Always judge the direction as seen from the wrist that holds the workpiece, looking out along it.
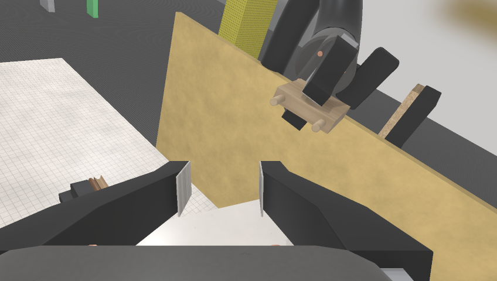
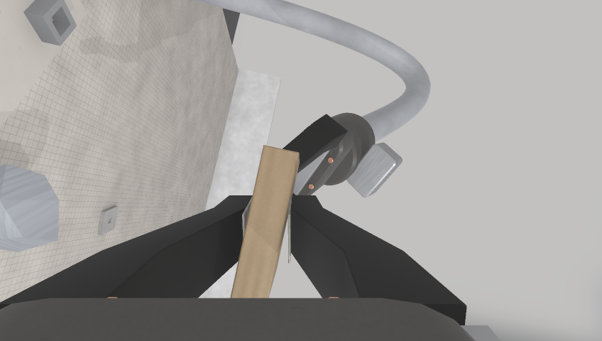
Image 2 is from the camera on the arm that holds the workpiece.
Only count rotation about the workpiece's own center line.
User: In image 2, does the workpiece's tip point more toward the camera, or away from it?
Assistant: away
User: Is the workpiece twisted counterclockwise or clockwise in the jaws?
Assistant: clockwise
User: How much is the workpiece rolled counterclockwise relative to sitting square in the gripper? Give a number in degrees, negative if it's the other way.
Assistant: -12
